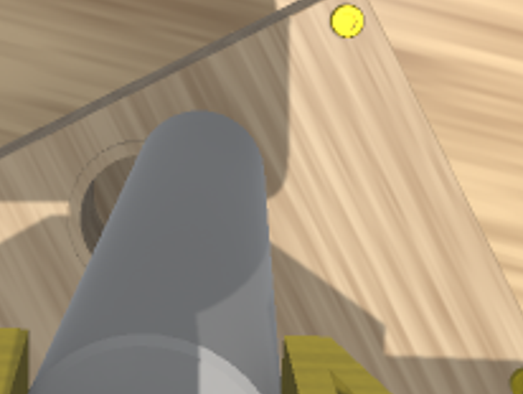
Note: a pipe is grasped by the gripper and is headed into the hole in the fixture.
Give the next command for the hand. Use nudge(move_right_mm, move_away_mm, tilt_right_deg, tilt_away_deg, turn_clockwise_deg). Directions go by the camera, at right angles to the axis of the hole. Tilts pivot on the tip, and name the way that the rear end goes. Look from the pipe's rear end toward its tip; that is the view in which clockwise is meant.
nudge(-8.6, 11.7, 1, -1, 0)
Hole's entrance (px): (145, 219)
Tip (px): (200, 173)
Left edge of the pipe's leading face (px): (137, 161)
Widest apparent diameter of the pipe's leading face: 128 px
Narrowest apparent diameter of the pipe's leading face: 124 px
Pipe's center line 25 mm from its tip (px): (192, 214)
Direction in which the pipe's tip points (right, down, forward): [0.07, -0.07, 0.99]
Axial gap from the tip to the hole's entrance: 3.6 mm
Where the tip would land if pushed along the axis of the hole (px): (200, 168)
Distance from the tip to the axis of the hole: 14.6 mm
